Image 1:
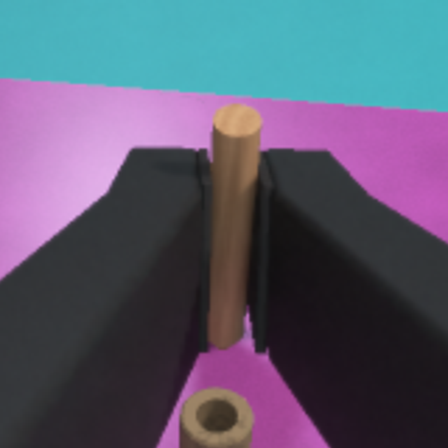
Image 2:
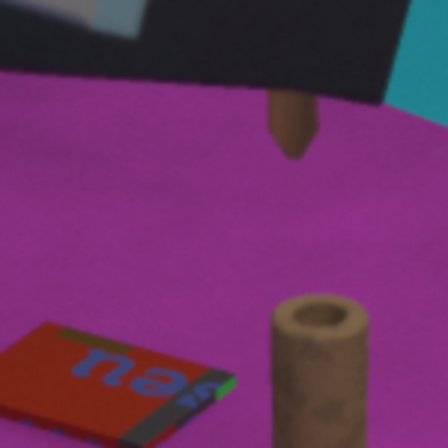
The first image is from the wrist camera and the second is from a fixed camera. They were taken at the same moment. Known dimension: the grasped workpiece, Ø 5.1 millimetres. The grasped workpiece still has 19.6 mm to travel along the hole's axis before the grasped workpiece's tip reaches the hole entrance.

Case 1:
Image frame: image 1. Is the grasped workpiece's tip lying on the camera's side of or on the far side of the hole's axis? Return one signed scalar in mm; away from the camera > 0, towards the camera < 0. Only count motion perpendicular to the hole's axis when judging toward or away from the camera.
-4.1
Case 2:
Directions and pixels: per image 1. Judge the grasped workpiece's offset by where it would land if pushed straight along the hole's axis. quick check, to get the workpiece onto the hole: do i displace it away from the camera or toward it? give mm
away from the camera, 4.1 mm
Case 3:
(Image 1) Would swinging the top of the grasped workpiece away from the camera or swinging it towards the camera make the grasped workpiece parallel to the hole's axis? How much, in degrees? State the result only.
Away, 3°
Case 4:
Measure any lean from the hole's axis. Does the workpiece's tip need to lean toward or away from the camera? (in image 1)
It needs to lean toward the camera.
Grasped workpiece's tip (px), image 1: (222, 345)
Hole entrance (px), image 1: (216, 415)
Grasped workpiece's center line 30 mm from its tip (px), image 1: (233, 173)
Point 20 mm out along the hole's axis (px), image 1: (222, 318)
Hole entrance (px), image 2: (319, 314)
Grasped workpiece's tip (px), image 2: (294, 156)
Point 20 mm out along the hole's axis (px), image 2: (319, 139)
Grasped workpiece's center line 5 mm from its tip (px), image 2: (292, 111)
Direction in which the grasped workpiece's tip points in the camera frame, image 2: [0.00, 0.85, 0.53]
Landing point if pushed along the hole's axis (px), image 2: (295, 328)
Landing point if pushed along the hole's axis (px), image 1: (216, 439)
